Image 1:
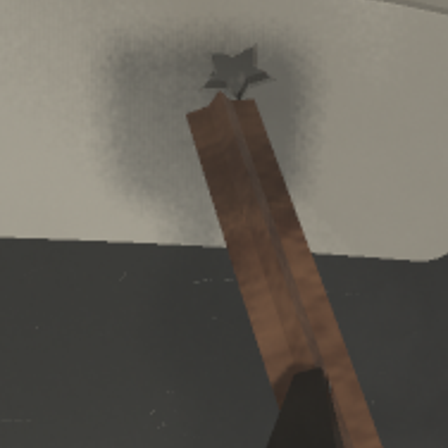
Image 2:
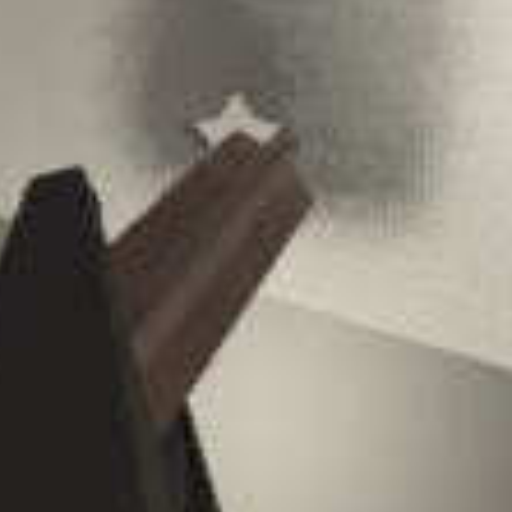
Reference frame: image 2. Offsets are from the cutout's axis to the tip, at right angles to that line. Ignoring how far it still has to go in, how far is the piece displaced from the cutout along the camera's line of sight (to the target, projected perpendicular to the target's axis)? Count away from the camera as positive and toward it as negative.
-1 mm
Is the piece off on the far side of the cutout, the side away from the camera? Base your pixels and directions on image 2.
No
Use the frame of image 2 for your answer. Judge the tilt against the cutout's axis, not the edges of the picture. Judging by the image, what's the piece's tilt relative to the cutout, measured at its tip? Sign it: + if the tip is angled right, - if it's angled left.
9°
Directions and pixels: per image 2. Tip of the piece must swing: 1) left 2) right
1
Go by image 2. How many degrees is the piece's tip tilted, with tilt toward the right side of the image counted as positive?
9°
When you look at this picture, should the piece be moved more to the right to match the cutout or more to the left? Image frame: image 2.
left
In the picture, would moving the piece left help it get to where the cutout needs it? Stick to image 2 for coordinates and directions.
Yes
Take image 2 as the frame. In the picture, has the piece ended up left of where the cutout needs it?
No
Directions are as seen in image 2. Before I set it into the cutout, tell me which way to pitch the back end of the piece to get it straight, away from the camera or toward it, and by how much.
Away from the camera by 15°
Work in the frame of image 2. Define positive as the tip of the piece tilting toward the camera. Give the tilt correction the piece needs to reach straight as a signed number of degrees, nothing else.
15
